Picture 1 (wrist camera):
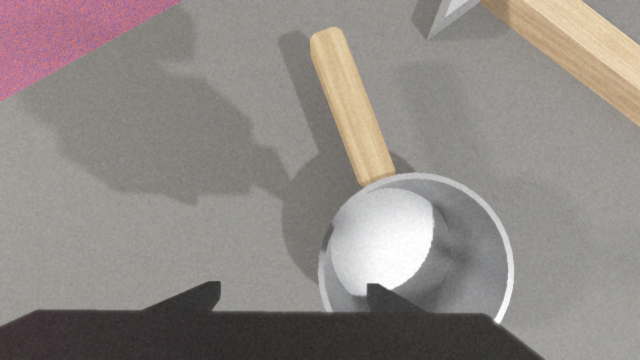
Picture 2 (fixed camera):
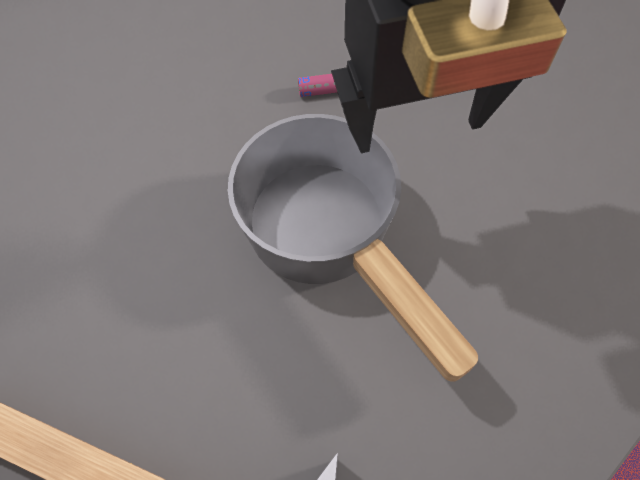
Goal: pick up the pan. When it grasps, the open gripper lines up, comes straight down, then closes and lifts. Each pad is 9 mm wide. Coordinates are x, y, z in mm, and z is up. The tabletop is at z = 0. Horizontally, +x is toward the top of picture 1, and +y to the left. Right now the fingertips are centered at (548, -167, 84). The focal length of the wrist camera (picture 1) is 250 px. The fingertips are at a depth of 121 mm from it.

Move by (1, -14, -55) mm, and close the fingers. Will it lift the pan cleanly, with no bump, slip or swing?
Yes
